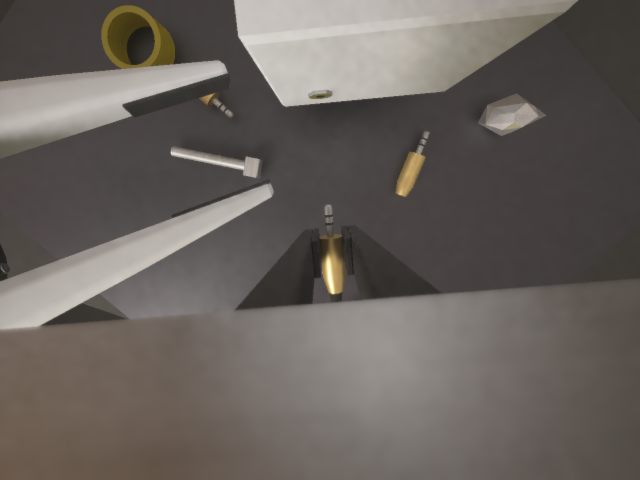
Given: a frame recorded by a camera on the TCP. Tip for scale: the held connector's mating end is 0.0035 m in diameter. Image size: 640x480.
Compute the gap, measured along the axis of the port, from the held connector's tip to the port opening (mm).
45 mm
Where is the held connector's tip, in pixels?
(327, 204)
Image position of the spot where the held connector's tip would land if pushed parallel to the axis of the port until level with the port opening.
(319, 94)
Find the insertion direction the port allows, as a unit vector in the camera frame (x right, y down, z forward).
[-0.08, -0.98, -0.20]
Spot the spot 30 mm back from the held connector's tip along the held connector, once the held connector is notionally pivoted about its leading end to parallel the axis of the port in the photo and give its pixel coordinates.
(332, 271)
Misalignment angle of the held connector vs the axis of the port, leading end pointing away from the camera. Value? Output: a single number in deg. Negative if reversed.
0
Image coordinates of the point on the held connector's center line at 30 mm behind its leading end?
(333, 271)
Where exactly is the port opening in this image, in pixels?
(320, 96)
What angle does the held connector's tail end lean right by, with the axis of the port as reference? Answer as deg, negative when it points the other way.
1
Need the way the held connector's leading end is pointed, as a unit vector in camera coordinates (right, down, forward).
[-0.10, -0.98, -0.20]
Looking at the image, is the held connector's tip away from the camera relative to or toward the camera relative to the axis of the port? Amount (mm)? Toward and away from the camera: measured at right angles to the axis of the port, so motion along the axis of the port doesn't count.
toward, 4 mm
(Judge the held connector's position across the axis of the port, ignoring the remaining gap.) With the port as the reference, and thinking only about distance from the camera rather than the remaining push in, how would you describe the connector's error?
Closer to the camera than the target
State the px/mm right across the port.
2.4
